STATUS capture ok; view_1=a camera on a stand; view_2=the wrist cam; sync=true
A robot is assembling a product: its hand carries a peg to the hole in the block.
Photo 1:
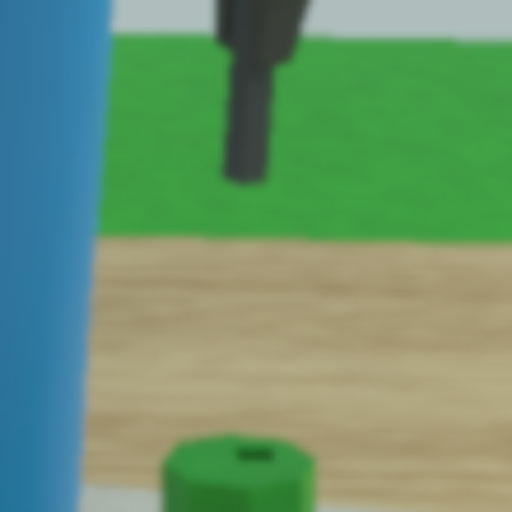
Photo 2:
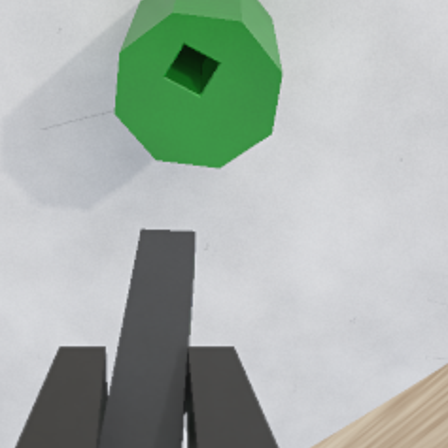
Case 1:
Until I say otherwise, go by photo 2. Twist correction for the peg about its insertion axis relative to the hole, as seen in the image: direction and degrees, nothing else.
clockwise 28°
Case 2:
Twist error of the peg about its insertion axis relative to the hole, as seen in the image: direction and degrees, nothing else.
counterclockwise 28°
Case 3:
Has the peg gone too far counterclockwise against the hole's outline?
Yes
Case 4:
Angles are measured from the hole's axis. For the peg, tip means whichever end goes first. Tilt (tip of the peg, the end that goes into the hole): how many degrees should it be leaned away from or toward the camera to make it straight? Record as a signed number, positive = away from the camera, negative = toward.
-3°
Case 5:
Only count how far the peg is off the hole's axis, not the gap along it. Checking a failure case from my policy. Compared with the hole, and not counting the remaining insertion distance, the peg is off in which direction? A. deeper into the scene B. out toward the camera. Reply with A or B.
A
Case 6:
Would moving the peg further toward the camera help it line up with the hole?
Yes
